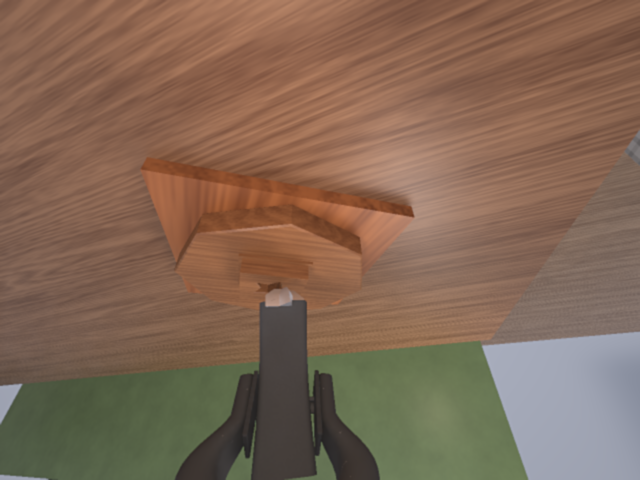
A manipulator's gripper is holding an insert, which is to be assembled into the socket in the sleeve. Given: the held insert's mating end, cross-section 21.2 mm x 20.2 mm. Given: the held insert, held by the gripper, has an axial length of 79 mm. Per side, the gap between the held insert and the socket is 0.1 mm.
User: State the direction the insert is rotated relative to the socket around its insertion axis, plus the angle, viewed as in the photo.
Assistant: counterclockwise, 10.0°

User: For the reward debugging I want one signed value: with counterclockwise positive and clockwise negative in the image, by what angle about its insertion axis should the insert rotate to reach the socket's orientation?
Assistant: -10.0°

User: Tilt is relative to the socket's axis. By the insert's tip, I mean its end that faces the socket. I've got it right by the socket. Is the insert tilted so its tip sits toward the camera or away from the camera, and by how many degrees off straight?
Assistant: Tip away from the camera, 1.8°

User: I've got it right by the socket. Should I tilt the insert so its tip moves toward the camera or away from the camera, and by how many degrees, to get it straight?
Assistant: Tip toward the camera, 1.8°

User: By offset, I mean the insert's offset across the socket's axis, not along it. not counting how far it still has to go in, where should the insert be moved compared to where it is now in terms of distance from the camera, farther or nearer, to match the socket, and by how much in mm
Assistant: farther, 9 mm

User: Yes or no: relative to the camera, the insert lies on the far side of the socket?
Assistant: No

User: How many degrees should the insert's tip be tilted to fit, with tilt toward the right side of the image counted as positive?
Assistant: 3.6°

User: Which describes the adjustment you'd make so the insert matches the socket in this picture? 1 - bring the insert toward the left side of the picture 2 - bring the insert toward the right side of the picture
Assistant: 1

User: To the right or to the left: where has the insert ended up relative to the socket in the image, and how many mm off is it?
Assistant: To the right, 7 mm
